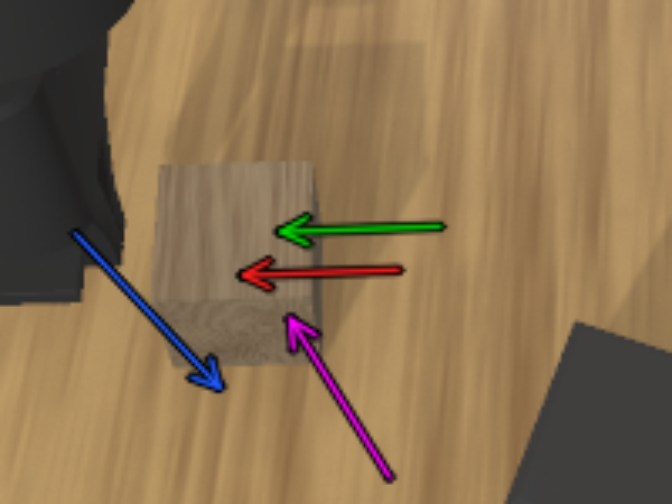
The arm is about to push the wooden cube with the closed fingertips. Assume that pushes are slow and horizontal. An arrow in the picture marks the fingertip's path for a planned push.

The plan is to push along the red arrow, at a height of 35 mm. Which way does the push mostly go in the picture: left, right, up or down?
left

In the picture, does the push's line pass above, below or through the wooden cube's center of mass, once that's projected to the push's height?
Below it

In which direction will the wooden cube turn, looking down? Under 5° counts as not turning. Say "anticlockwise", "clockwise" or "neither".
clockwise
